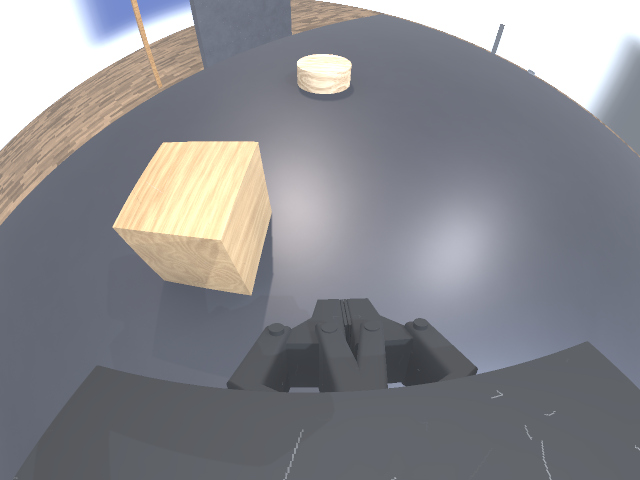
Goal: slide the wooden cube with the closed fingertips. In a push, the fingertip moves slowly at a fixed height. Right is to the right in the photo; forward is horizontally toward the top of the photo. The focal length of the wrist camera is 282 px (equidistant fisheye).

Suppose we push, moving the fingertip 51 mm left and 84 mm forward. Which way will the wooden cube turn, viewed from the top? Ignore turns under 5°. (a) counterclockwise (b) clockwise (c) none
a

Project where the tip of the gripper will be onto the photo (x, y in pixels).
(242, 163)

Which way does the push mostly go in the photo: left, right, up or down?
up

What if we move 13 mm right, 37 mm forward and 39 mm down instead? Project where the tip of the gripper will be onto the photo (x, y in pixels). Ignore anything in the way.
(357, 274)

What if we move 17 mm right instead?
(386, 319)

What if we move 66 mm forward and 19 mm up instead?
(339, 158)

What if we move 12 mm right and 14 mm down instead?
(367, 328)
